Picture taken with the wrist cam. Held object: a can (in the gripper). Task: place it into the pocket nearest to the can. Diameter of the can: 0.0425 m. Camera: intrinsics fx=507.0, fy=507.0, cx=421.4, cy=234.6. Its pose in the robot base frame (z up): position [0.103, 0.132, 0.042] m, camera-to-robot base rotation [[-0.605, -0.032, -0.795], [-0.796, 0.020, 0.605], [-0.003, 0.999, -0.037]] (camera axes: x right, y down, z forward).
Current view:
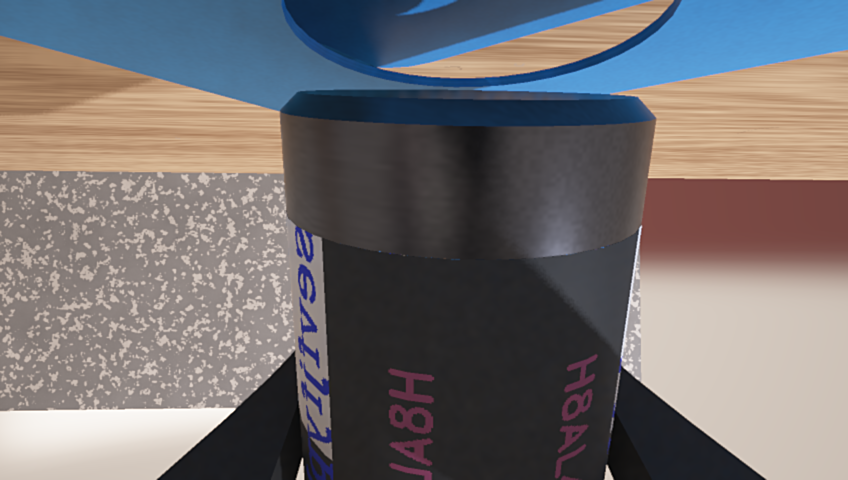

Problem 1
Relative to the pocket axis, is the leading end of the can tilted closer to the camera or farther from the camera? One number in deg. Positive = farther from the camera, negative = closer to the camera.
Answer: -19
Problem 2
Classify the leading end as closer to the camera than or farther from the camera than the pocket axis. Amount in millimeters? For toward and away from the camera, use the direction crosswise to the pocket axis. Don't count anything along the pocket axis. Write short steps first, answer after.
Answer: Leading end at x=463, y=93, pocket at x=475, y=25
Gap along the axis ≈ 7.4 mm
Pushed straight in, it lands at x=463, y=31
Its miss has a component of 5.3 px farther from the camera
Scale that way ≈ 3.76 px/mm
Offset = 5.3 / 3.76 = 1.4 mm
So: Farther, 1.4 mm
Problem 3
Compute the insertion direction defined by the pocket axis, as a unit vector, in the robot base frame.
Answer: [0.00, 0.00, -1.00]
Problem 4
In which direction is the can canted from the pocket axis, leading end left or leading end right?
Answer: Right
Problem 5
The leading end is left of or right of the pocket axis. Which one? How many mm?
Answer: Left, 1.4 mm
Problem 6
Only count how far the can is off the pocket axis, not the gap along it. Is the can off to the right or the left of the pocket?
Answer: It's off to the left.
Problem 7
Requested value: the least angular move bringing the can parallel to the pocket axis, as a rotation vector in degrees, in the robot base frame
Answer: [12, 15, 0]
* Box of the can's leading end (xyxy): [297, 89, 636, 99]
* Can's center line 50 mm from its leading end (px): x=451, y=444
